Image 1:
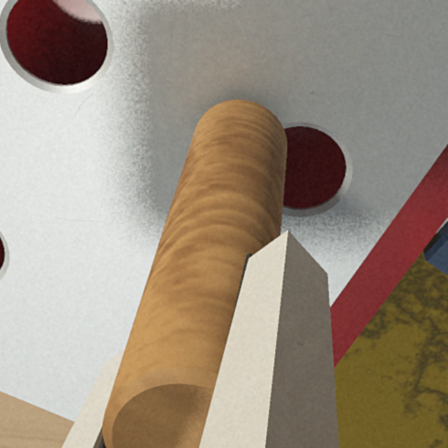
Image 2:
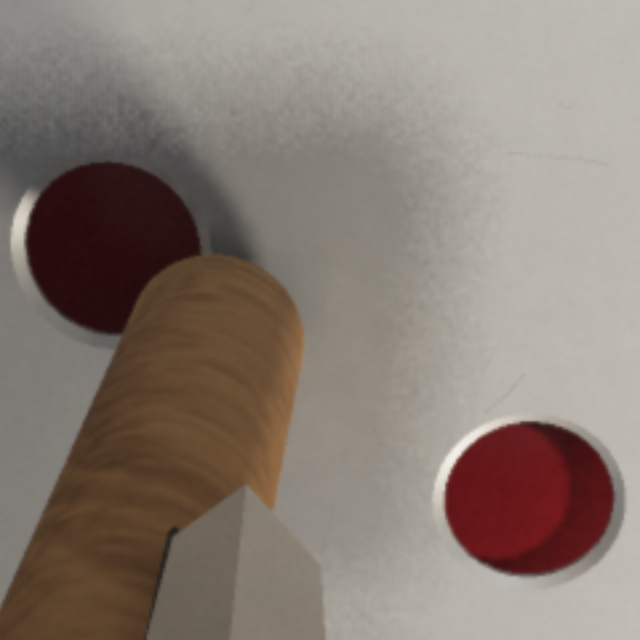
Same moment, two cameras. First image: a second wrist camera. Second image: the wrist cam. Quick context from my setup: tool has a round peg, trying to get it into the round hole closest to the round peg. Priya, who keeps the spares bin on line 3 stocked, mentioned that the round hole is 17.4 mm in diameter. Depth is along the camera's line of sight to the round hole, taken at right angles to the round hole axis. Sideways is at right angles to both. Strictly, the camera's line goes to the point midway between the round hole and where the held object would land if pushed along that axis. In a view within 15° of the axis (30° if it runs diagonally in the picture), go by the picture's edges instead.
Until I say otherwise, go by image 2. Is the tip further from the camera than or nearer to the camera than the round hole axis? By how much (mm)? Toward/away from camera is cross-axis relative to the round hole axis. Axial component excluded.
1.4 mm further
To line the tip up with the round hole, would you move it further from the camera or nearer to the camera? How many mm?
1.4 mm nearer
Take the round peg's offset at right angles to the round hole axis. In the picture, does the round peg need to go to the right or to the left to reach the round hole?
It needs to go to the left.
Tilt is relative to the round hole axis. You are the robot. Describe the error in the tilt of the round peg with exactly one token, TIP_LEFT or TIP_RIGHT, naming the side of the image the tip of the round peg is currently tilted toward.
TIP_LEFT
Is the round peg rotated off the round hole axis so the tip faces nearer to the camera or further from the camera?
nearer
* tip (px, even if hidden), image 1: (240, 142)
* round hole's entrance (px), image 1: (300, 170)
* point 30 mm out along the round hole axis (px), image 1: (298, 251)
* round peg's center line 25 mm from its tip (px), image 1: (229, 199)
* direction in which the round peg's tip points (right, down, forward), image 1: [-0.02, -0.48, 0.88]
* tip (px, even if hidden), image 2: (218, 334)
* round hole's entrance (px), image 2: (111, 253)
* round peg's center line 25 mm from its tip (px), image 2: (185, 440)
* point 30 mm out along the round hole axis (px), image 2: (47, 353)
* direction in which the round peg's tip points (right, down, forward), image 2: [0.05, -0.47, 0.88]
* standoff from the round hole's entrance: 2.7 mm
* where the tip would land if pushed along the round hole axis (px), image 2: (222, 325)
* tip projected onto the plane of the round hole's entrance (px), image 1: (241, 136)
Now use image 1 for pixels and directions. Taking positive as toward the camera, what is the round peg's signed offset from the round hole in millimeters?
+5.9 mm
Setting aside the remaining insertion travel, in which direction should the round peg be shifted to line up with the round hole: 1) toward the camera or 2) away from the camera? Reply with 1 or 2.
2
